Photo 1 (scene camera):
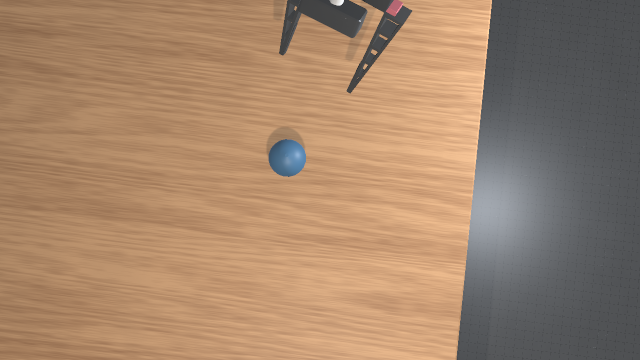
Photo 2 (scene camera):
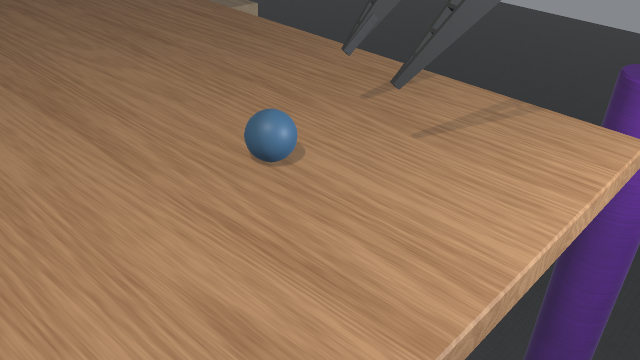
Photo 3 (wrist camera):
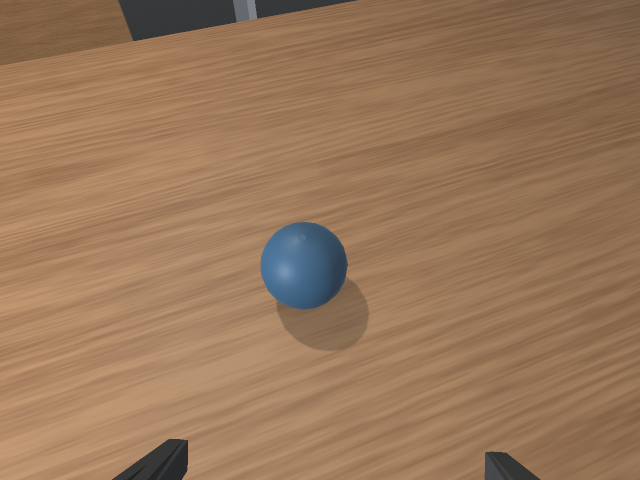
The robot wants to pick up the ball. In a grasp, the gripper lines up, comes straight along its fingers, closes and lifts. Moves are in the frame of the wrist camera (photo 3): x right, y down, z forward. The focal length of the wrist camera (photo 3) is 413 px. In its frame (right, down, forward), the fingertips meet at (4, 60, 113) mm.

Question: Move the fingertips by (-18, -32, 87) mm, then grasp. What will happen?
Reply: It slips out as the fingers close.

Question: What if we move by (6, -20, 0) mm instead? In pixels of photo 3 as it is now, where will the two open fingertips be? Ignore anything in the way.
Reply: (209, 382) and (506, 392)

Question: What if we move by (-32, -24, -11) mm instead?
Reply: (47, 380) and (372, 391)
